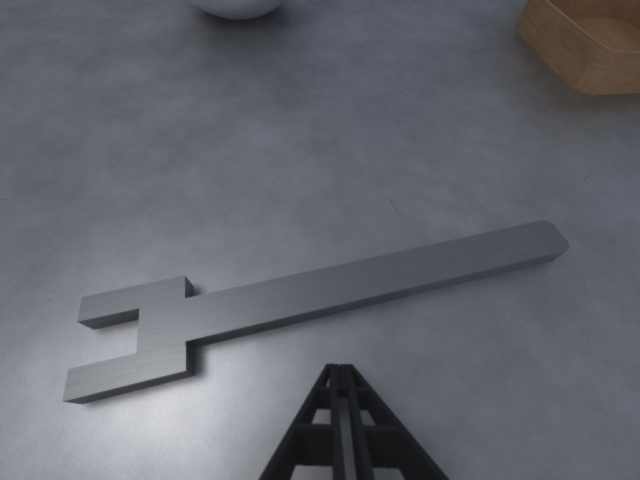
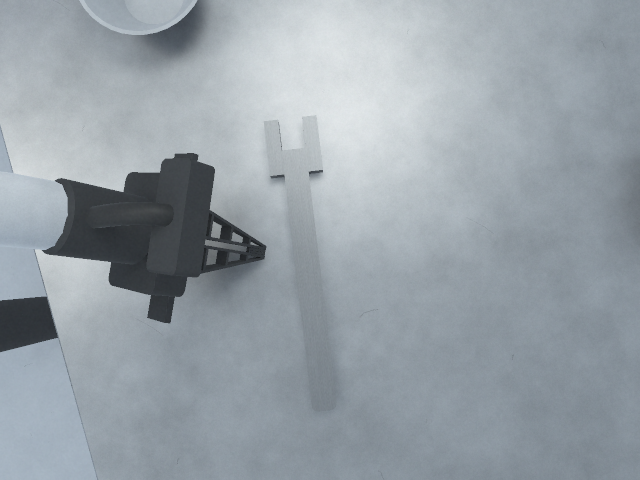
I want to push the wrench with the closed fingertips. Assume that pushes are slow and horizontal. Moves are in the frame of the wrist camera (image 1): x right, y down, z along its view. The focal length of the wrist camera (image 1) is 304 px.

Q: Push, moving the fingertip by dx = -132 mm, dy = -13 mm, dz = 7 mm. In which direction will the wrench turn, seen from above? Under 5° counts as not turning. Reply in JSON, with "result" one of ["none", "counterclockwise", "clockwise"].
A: {"result": "clockwise"}
